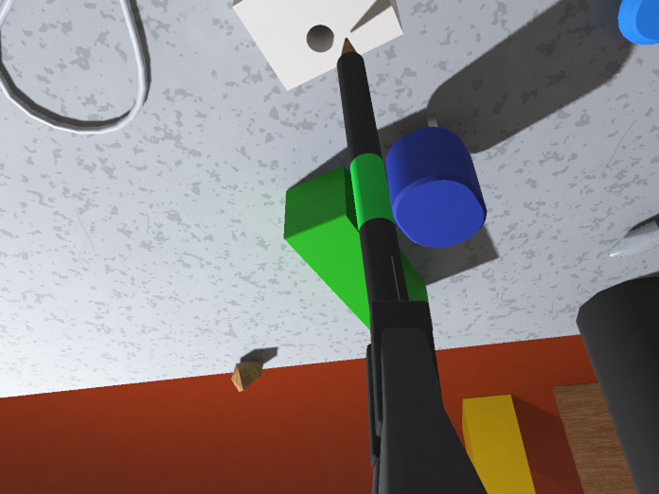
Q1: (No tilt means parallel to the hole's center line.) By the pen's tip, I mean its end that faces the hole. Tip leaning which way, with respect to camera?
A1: Toward the camera.
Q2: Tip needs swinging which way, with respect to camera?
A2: Away from the camera.
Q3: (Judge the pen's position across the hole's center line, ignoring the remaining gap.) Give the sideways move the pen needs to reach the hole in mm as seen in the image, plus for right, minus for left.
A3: -8 mm
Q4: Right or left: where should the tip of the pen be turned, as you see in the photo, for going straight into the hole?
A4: right
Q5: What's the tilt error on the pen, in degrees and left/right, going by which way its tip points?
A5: 3° left
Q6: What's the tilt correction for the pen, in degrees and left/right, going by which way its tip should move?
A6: 3° right
